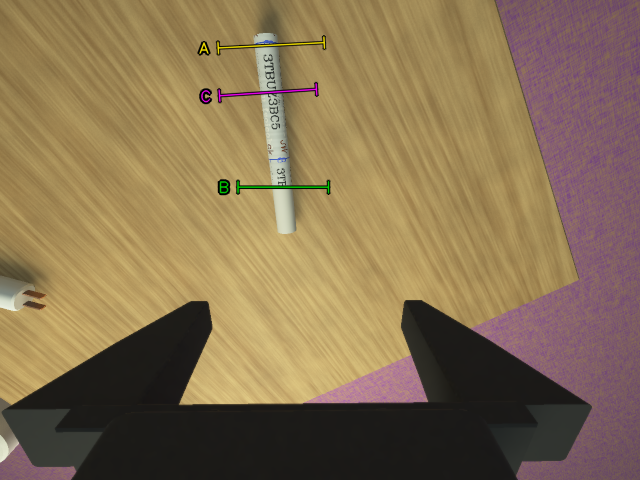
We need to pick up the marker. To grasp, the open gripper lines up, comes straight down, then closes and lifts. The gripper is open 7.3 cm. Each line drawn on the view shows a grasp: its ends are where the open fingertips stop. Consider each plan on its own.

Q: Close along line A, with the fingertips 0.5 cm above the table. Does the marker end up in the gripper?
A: Yes.

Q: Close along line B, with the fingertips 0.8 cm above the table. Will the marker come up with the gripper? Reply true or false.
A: true
